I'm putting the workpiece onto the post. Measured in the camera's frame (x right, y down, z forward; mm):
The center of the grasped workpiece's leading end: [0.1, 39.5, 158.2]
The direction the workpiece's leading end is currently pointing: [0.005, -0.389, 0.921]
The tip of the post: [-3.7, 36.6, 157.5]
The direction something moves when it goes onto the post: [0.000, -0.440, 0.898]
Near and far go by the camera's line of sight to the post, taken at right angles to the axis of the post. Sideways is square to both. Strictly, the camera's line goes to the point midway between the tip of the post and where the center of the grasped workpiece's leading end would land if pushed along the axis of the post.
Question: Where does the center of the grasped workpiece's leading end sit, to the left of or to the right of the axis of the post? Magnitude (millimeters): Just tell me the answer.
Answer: 3.9 mm right
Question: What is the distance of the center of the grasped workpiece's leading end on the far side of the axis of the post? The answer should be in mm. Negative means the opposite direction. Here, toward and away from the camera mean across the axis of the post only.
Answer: 2.8
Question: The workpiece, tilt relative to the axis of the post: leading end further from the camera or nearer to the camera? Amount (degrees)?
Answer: 3.2° further
